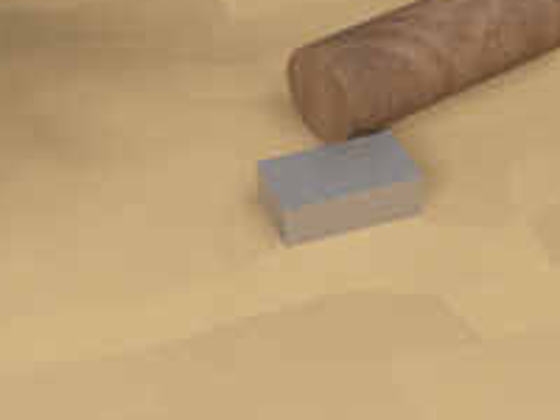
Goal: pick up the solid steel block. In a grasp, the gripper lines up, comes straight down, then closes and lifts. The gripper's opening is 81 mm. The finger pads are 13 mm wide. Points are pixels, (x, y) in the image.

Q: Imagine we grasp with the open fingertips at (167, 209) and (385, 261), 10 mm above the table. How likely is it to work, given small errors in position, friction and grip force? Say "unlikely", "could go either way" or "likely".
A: unlikely
